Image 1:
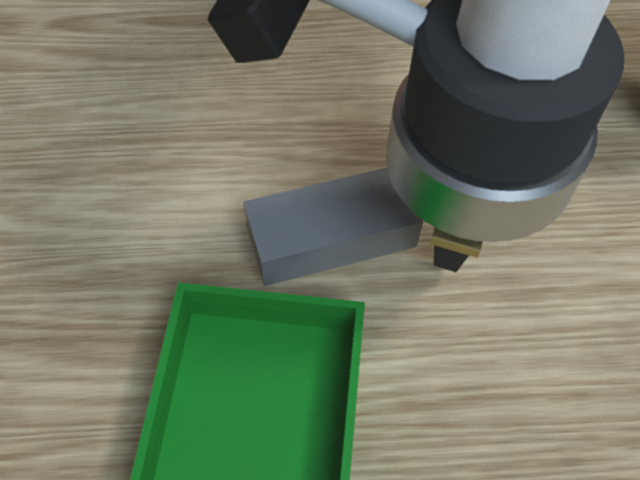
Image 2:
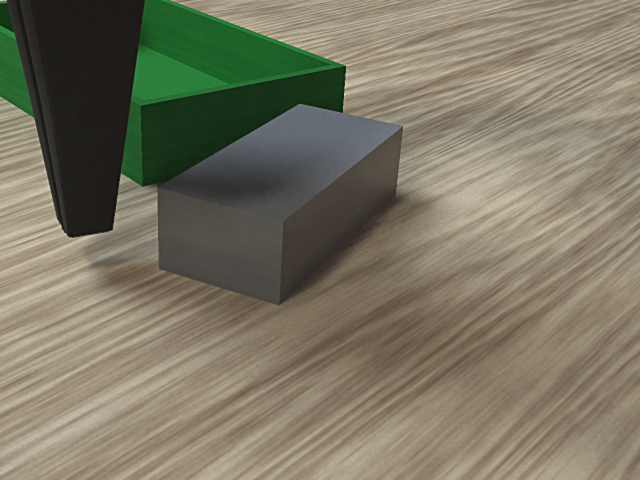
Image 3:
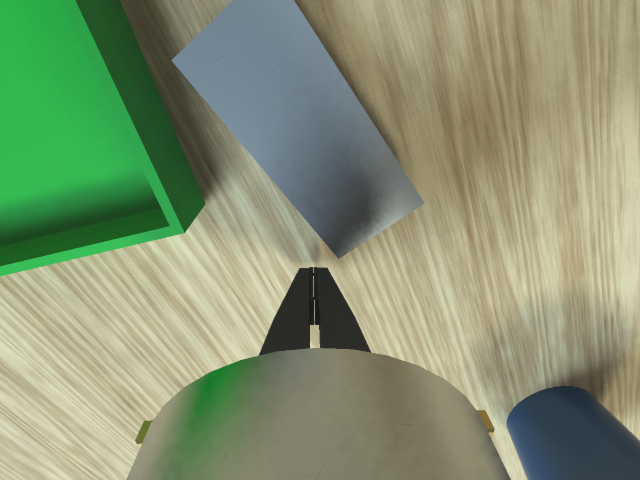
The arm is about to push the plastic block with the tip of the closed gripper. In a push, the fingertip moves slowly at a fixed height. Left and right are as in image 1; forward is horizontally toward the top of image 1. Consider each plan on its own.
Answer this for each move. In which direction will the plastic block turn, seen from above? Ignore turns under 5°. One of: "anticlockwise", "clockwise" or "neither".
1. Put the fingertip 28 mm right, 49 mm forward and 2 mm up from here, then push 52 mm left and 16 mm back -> neither
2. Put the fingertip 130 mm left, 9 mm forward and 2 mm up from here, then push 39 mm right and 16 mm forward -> clockwise
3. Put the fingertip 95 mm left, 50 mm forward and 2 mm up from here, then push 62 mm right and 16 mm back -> clockwise
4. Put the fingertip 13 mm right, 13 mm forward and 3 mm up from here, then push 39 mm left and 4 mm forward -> neither
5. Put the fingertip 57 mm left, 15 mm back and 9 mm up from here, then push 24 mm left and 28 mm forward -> clockwise
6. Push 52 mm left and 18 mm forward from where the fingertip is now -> anticlockwise
